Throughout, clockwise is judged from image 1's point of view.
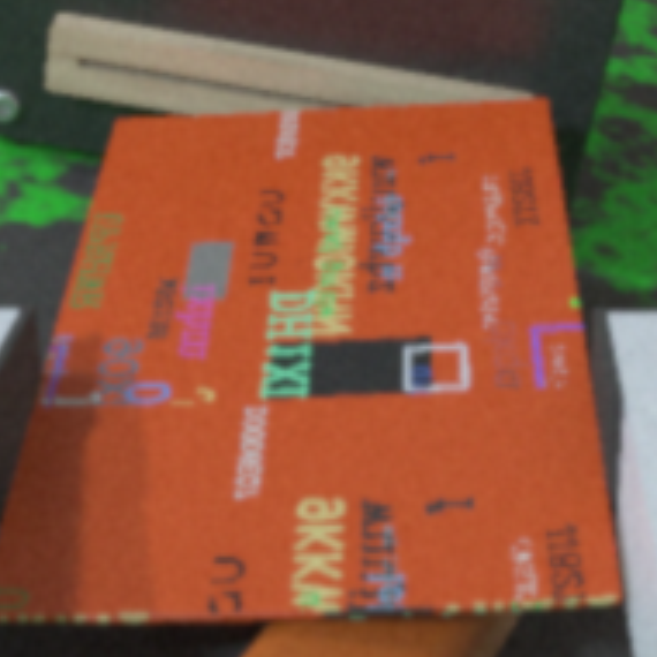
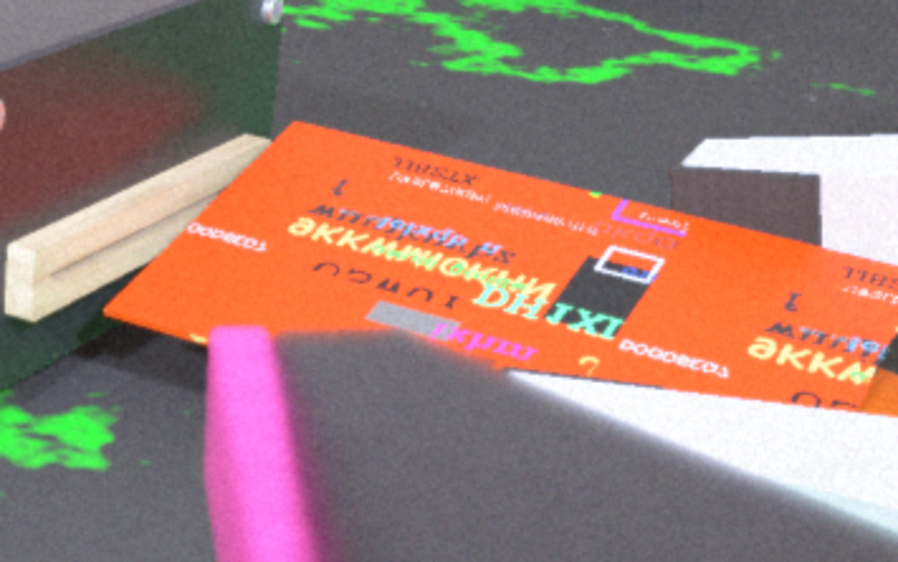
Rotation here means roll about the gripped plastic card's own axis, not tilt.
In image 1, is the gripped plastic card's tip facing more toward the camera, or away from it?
Away
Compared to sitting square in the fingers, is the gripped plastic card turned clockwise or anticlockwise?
Anticlockwise
